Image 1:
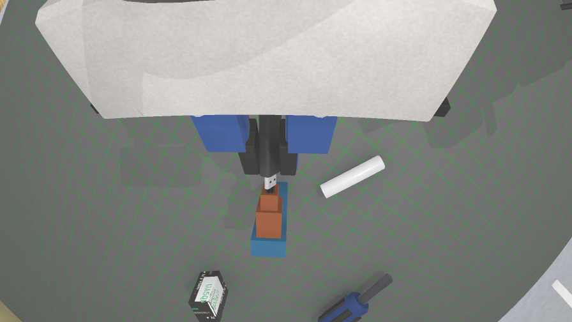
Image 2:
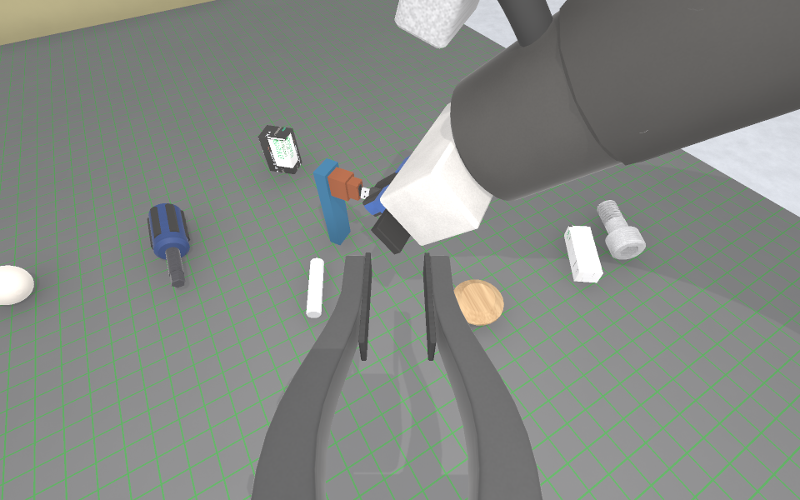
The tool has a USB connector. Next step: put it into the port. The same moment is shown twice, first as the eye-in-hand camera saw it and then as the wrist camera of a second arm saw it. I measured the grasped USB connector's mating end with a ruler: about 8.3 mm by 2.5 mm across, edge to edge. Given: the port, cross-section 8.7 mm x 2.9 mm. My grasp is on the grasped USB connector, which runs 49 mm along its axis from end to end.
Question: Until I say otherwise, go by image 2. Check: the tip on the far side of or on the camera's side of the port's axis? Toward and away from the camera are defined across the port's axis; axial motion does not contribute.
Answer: Far side
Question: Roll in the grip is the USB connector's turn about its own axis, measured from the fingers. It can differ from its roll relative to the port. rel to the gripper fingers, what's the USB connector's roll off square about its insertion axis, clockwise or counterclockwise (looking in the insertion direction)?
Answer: clockwise
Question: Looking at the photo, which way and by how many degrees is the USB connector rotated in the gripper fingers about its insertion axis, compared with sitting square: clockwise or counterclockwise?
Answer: clockwise, 29°
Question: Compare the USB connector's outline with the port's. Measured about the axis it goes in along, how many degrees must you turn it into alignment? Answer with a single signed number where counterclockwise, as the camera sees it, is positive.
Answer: +29 degrees
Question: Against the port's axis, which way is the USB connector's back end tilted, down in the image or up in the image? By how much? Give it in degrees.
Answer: Up, 1 degree
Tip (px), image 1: (270, 186)
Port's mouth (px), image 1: (270, 189)
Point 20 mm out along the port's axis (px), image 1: (270, 149)
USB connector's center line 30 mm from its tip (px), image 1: (270, 125)
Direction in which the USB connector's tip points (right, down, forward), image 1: [-0.01, 0.95, 0.32]
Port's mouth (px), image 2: (360, 190)
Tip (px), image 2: (361, 192)
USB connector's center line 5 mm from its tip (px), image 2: (367, 194)
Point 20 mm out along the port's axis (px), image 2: (385, 198)
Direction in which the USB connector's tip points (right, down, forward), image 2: [-0.90, -0.32, 0.29]
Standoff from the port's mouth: 0.0009 m
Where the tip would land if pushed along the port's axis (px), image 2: (360, 192)
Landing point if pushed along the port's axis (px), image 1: (270, 188)
